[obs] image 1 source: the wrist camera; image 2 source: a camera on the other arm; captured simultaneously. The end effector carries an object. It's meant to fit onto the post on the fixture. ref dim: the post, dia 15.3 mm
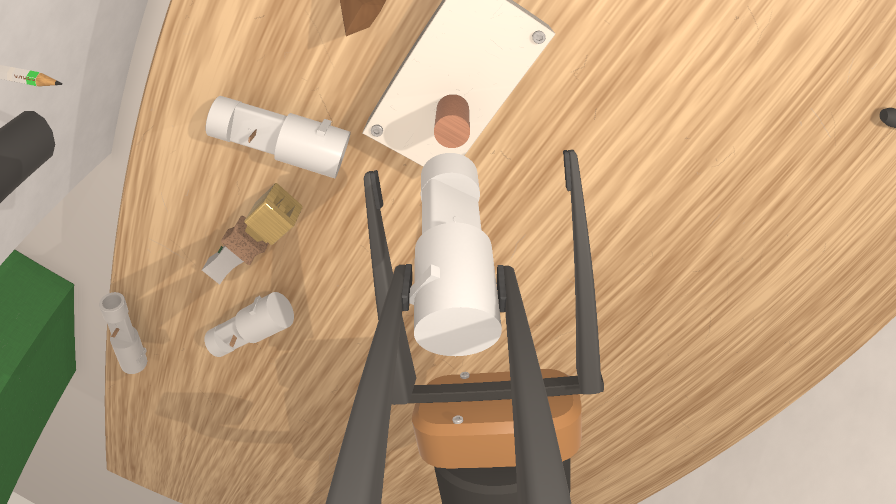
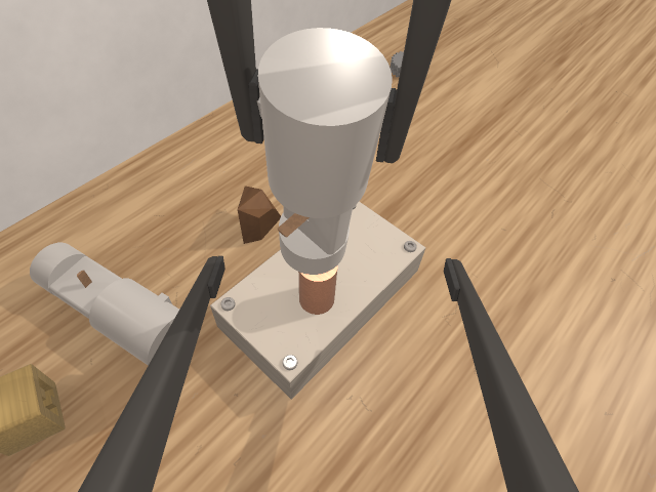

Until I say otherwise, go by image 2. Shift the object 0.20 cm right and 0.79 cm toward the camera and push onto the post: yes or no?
No. That move goes the wrong way. Tilt the object's tail end 10 degrees away from the camera, pivoting on its leading end. Move the object 0.20 cm right and 0.79 cm away from the camera. Then push it straight on.
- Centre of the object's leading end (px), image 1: (449, 175)
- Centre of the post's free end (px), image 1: (451, 131)
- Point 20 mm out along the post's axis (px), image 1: (451, 152)
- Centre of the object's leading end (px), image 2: (313, 244)
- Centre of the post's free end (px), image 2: (318, 264)
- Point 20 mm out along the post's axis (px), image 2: (319, 232)
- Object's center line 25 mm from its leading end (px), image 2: (315, 205)
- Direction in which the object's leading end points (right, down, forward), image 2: [-0.06, 0.44, 0.89]
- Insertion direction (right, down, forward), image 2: [-0.04, 0.59, 0.80]
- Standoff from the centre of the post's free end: 2.35 cm
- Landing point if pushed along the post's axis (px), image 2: (312, 281)
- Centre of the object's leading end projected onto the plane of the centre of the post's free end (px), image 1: (450, 149)
